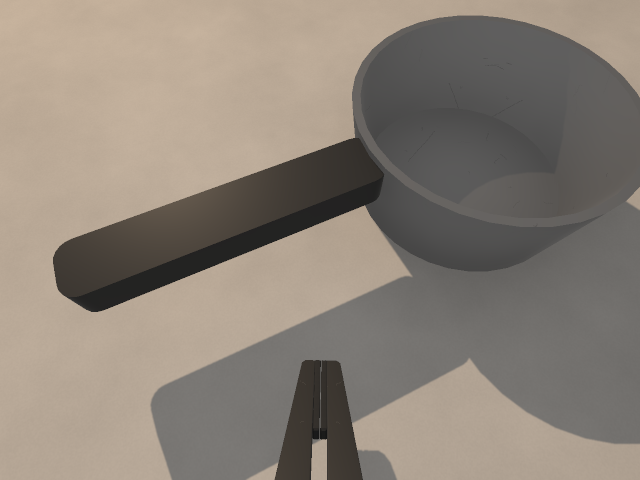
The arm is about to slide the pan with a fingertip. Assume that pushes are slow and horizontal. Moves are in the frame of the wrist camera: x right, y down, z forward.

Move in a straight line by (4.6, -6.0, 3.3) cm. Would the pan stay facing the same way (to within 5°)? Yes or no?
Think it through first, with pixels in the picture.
The push goes from (321, 364) to (428, 199).
In the picture, it goes mostly up.
The center of mass is at (454, 160).
The push's line passes through the center of mass.
Pushing up, through the center of mass, slides it with almost no turn.
Answer: Yes
